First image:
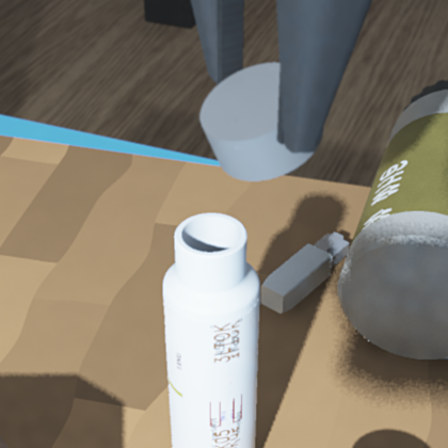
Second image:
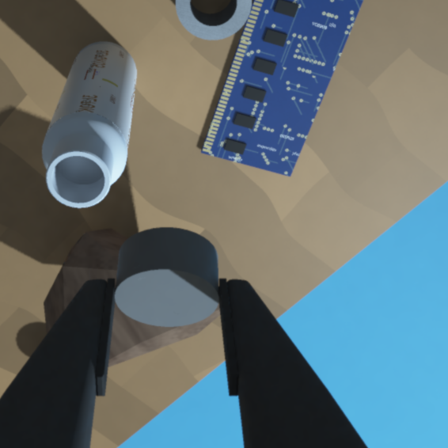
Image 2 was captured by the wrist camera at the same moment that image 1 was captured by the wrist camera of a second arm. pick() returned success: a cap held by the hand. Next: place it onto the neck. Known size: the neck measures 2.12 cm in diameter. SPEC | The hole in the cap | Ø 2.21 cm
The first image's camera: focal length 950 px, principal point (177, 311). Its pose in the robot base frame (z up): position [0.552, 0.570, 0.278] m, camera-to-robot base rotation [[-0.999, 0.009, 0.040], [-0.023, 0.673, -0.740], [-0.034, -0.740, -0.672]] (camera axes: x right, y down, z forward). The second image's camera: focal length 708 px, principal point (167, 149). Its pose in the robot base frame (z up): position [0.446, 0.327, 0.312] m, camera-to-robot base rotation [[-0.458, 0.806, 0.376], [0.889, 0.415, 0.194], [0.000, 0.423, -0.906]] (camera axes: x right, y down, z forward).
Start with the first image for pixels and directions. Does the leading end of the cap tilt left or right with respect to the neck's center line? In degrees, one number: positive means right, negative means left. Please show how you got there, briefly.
Leading end at (270, 142)
10 mm back along its center line: (257, 110)
If it were straight, that would be at (271, 105)
The difference has a component of 14.0 px left
At about 4.33 px/mm, that's 14.0 / 4.33 = 3.2 mm
Its back end leans asin(3.2 / 10) = 19° that way, so its leading end points right
Answer: 19

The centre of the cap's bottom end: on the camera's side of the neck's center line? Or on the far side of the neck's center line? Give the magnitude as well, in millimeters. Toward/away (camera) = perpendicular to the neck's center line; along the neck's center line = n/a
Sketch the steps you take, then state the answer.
The first image: leading end at (270, 142), neck at (210, 234)
The second image: leading end at (168, 257), neck at (78, 179)
Let g be the gap along the axis, d the offset away from the first image's camera, and s the offset to the right in the first image
s ≈ 15.4 mm
In the first image it looks 21.6 mm out along the axis: 0.79 g + 0.61 d - 0.02 s = 21.6
In the second image it looks 27.8 mm across the axis (right is positive): -0.97 d + 0.24 s = 27.8
Solving: g = 46.9 mm, d = -24.8 mm
Answer: 24.8 mm to the camera's side

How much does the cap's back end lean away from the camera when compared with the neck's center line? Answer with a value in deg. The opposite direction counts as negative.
-9

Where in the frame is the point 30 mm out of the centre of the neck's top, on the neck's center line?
(209, 146)

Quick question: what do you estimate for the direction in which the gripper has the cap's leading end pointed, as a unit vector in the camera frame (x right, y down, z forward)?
[0.36, 0.60, 0.71]

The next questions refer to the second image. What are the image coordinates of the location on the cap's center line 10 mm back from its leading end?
(167, 289)

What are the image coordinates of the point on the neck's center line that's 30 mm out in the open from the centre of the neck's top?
(66, 228)

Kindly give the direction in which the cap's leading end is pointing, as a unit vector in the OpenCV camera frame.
[0.03, -0.71, 0.70]

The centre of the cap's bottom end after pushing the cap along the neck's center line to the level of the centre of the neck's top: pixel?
(168, 176)

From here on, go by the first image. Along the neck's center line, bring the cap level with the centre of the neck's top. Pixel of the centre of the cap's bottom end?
(264, 290)

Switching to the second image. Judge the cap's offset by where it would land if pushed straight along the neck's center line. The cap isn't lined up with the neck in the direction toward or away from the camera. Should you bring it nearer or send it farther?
Farther
